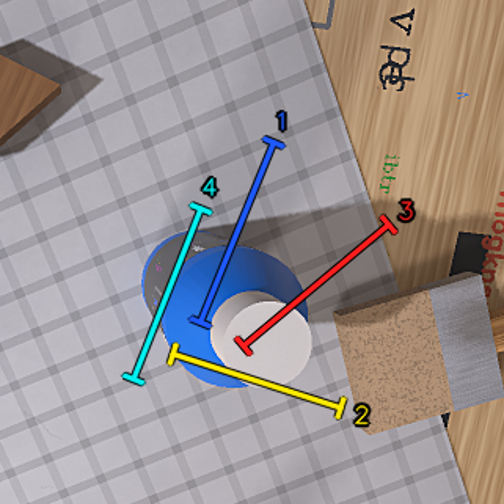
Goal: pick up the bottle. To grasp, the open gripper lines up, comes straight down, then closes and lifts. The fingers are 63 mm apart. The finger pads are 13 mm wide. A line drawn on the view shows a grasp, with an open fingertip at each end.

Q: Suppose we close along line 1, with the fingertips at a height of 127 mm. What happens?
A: A finger hits the bottle on the way in.
